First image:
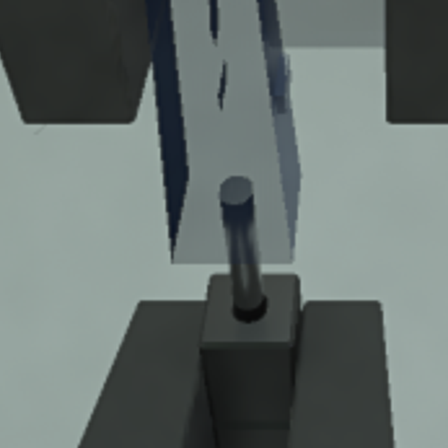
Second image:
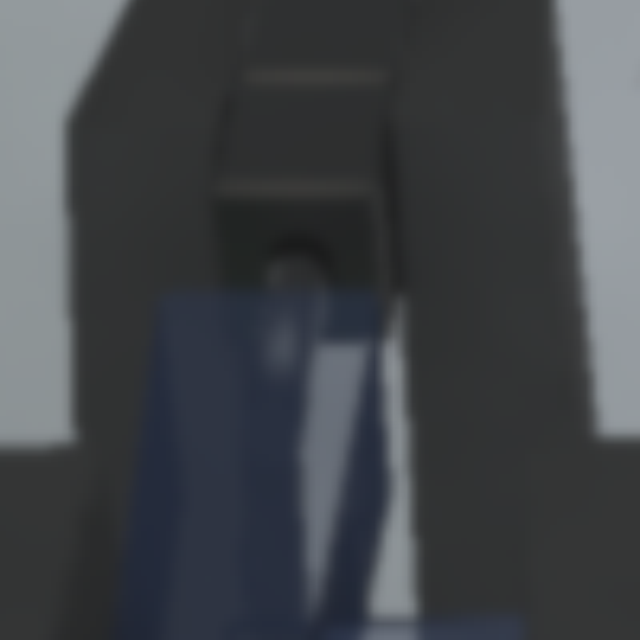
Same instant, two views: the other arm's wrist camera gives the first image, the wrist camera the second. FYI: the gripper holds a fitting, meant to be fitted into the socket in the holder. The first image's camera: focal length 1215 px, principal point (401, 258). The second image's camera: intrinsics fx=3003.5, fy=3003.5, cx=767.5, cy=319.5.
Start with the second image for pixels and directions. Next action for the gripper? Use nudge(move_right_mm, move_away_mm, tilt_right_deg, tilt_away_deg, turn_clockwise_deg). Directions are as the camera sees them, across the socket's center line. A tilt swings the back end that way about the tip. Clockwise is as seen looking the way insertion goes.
nudge(0.0, 0.0, 0, 0, 0)
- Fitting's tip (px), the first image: (248, 295)
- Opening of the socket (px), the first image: (250, 306)
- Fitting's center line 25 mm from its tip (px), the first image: (219, 57)
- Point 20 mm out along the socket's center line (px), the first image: (227, 126)
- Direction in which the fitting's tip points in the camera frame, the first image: [0.00, 0.73, 0.69]
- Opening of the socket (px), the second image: (301, 269)
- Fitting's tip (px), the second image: (298, 285)
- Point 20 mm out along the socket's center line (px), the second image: (257, 522)
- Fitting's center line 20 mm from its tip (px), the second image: (253, 542)
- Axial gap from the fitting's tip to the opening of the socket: 1 mm
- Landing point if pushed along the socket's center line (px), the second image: (301, 269)
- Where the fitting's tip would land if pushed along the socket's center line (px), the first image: (250, 306)
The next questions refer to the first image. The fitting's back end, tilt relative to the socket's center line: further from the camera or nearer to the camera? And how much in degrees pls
0°
